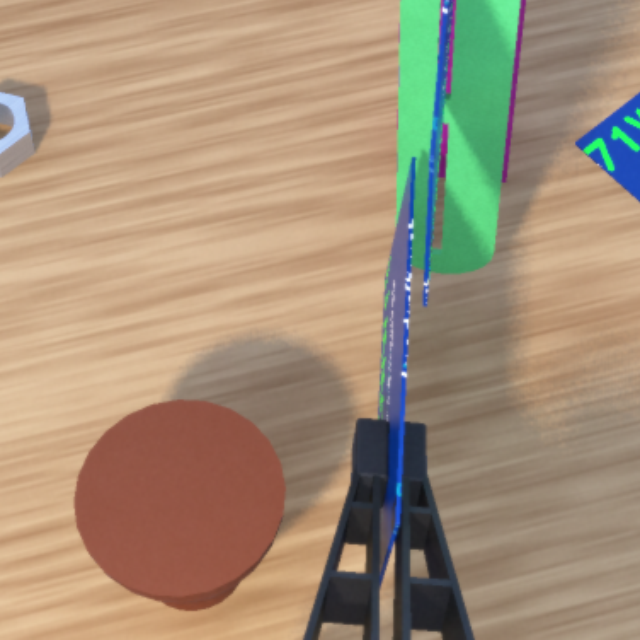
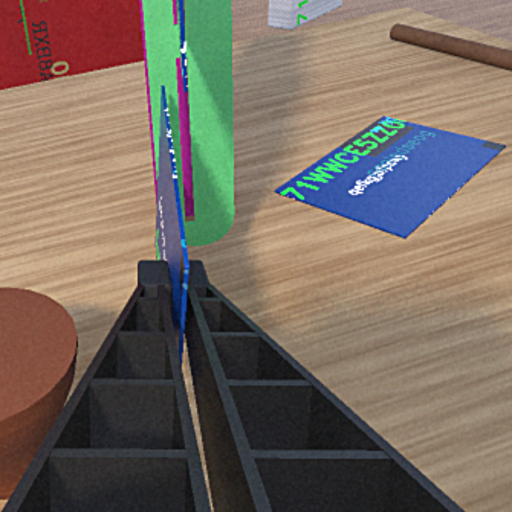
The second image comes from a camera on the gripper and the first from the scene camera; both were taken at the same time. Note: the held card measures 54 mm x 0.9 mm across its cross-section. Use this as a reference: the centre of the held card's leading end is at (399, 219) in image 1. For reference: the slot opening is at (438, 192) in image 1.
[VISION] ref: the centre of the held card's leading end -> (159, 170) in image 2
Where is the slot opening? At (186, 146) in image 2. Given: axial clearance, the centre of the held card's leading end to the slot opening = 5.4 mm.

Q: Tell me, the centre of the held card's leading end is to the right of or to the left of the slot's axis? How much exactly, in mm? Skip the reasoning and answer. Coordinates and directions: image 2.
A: 8.3 mm left

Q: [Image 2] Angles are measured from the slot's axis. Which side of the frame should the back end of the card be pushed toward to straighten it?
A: Left

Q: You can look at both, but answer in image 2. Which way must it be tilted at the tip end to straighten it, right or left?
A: right

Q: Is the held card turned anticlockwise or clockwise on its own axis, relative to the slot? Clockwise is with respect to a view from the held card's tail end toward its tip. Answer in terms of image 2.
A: Clockwise

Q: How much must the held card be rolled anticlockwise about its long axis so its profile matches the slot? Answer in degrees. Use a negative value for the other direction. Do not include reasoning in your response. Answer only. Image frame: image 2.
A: 6.0

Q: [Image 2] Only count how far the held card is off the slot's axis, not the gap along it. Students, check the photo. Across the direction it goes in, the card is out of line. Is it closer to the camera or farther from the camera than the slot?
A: Farther

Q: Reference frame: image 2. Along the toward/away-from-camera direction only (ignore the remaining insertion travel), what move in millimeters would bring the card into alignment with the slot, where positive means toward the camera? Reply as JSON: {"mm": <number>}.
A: {"mm": 4.7}
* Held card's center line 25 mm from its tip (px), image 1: (395, 314)
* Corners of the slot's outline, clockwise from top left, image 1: (434, 122), (449, 123), (441, 254), (428, 253)
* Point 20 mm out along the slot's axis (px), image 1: (431, 266)
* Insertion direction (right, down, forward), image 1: [0.09, -0.83, 0.54]
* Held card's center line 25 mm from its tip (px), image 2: (163, 213)
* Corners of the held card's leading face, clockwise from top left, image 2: (161, 89), (164, 89), (158, 239), (155, 239)
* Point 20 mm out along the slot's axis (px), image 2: (188, 178)
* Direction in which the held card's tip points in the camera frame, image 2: [0.01, -0.54, 0.84]
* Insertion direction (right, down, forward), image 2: [0.05, -0.54, 0.84]
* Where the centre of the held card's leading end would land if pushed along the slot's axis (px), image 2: (159, 161)
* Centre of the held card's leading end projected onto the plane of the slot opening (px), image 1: (401, 199)
